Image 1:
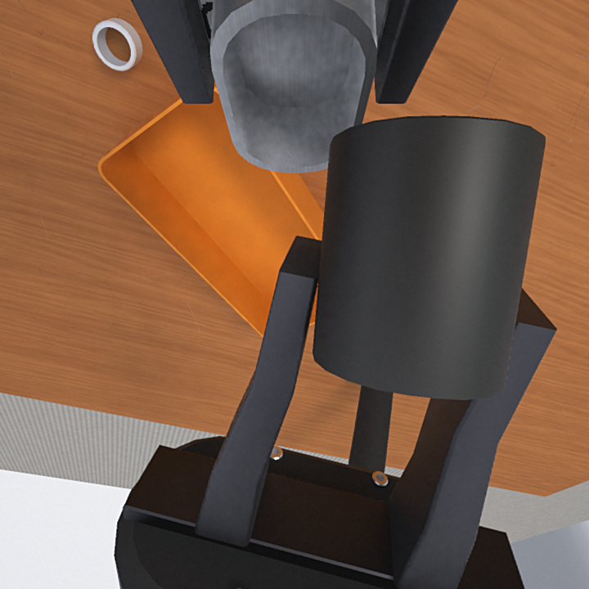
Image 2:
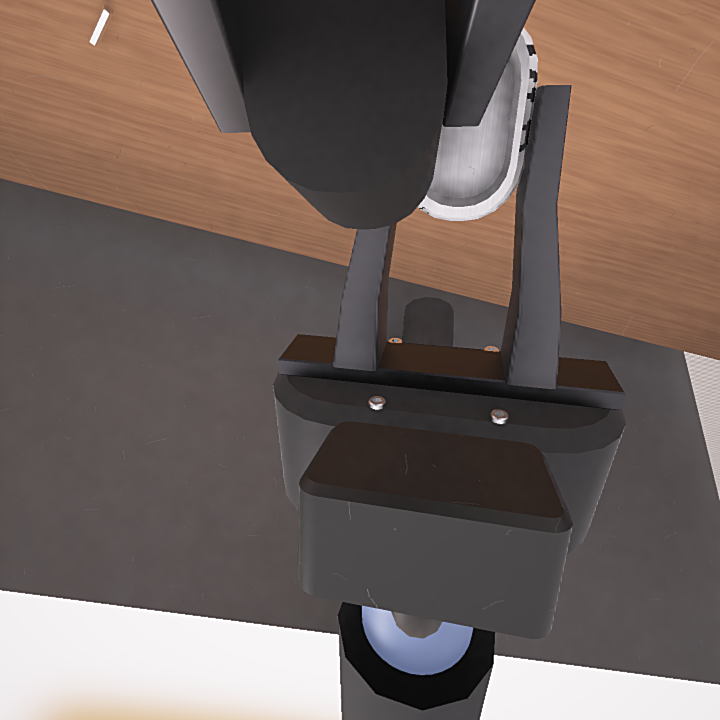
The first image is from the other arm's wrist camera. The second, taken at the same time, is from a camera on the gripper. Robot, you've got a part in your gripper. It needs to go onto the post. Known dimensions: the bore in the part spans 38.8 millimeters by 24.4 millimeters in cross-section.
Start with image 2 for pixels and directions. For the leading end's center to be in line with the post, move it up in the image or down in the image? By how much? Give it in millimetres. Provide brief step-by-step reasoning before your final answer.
Leading end at (364,122), post at (464,124)
Gap along the axis ≈ 9.0 mm
Pushed straight on, it lands at (372,123)
Its miss has a component of 1.4 px up in the image
Scale that way ≈ 5.27 px/mm
Offset = 1.4 / 5.27 = 0.3 mm
Answer: 0.3 mm down
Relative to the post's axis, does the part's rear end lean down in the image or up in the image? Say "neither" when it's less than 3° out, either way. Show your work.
Leading end at (364,122)
30 mm back along its center line: (341,33)
If it were straight, that would be at (324,121)
The difference has a component of 89.3 px up in the image
At about 8.51 px/mm, that's 89.3 / 8.51 = 10.5 mm
Its rear end leans asin(10.5 / 30) = 20° that way, so its leading end points down in the image
Answer: up
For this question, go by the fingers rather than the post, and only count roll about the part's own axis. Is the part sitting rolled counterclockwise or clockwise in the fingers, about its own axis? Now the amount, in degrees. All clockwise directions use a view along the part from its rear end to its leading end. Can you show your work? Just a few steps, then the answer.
Across its leading end, its midline runs from (298,130) to (433,115)
Square in the fingers, that would run from (298,128) to (433,117)
So it's rolled about 1° counterclockwise
Answer: 1° counterclockwise
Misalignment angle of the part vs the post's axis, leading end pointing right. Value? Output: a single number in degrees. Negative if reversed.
-4
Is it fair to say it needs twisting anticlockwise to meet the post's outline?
No
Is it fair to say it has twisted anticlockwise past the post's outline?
Yes
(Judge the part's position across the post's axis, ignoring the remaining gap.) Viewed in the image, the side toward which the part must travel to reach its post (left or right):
Right
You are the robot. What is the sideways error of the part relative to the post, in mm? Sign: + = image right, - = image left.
-19.7 mm
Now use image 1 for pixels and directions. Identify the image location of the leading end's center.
(416,160)
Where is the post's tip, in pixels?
(294,111)
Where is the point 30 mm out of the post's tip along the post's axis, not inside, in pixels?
(294,286)
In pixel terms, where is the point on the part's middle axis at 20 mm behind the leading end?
(402,283)
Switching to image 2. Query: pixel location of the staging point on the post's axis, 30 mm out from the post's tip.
(464,123)
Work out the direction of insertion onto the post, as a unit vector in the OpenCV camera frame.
[0.20, -0.46, 0.87]
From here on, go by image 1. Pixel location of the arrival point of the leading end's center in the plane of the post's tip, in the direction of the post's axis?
(412,112)
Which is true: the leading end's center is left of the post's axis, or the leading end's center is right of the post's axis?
right
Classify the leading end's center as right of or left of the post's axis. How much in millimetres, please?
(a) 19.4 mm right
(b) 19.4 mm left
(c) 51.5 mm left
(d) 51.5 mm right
a
